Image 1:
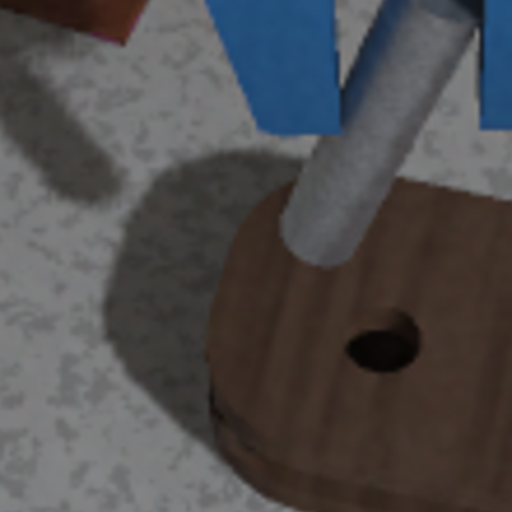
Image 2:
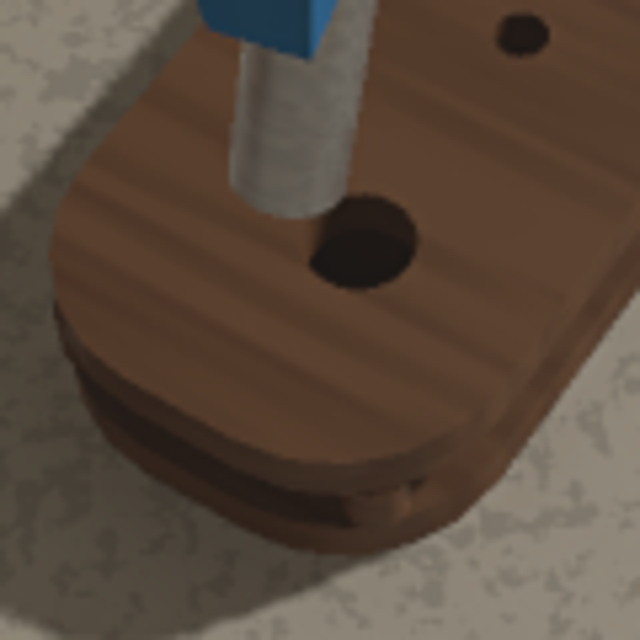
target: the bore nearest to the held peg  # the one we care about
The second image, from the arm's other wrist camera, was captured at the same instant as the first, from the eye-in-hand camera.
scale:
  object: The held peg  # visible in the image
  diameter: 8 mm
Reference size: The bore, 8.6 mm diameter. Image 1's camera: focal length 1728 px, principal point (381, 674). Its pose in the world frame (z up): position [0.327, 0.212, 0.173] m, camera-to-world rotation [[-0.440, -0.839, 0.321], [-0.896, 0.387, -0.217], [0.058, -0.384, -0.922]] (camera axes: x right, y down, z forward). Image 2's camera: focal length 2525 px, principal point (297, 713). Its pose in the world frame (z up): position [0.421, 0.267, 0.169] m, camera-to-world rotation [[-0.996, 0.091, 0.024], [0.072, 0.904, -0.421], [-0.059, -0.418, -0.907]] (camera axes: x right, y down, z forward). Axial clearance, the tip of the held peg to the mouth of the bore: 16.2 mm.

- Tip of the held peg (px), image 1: (319, 230)
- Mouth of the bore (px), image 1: (382, 339)
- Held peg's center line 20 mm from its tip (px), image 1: (379, 113)
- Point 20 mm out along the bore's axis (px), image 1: (394, 224)
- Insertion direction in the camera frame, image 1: [-0.06, 0.38, 0.92]
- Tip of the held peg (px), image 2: (287, 176)
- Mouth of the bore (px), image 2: (359, 241)
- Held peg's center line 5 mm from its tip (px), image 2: (295, 118)
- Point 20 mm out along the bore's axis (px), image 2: (348, 65)
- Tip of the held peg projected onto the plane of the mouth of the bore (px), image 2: (301, 311)
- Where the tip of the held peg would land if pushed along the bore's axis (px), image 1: (316, 323)

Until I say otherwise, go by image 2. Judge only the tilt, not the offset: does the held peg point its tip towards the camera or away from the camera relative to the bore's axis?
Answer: Towards

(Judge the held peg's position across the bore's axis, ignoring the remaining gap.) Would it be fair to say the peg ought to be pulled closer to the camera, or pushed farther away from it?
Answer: pushed

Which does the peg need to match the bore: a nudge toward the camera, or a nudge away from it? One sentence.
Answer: It needs a nudge away from the camera.

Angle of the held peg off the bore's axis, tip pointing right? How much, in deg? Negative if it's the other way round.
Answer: -10

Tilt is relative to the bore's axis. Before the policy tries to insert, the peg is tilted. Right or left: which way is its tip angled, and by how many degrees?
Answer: Left, 10 degrees

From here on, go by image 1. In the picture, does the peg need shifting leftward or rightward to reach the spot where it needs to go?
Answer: It needs shifting rightward.

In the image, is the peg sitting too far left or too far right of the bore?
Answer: Left
